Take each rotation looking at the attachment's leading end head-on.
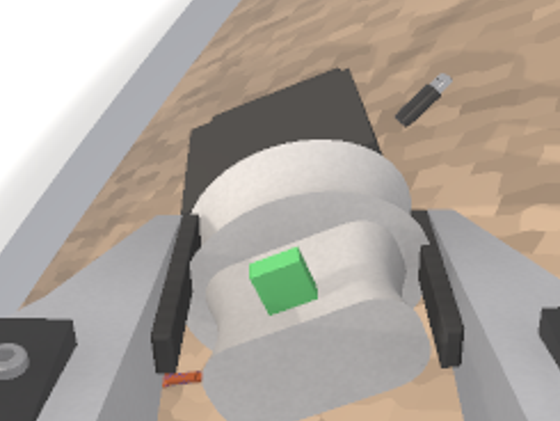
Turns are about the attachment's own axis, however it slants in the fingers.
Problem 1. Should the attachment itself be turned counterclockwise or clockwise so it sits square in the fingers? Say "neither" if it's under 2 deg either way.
Counterclockwise
